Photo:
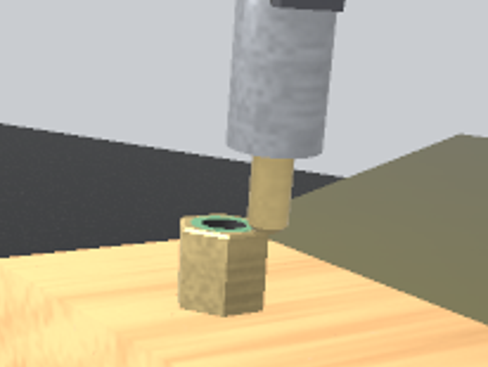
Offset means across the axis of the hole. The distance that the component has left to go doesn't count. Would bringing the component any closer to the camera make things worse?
Yes
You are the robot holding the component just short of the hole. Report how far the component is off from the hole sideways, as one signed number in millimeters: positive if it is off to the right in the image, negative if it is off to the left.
+5.8 mm
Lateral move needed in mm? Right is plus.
-5.8 mm
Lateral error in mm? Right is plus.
5.8 mm
